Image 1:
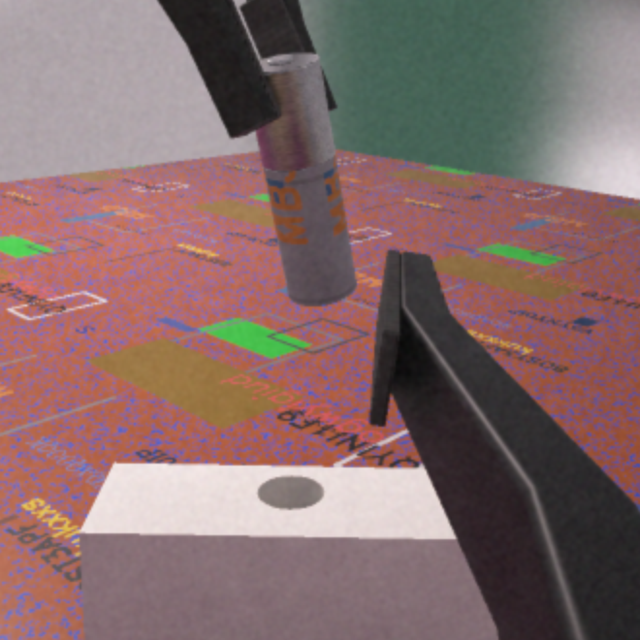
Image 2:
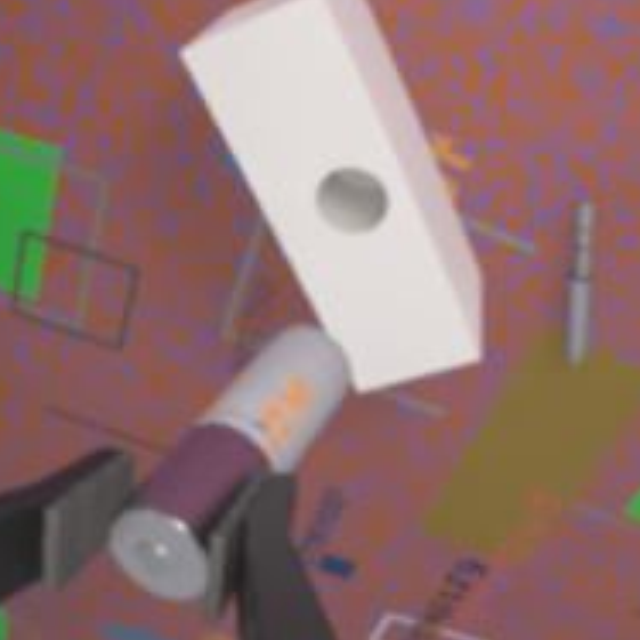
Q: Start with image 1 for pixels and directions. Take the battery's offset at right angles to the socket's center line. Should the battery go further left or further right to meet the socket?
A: left

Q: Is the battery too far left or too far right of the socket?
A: right

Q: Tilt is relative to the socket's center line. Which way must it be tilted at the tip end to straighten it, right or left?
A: left

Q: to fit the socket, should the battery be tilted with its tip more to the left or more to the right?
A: left

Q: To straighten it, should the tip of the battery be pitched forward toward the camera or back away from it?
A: The tip should be pitched forward toward the camera.

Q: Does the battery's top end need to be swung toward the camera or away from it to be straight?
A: The top end needs to be swung away from the camera.

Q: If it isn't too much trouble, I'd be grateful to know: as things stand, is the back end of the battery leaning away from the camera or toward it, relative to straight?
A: Toward

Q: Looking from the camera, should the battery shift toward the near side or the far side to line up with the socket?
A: Far side

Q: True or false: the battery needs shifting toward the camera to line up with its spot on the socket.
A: False
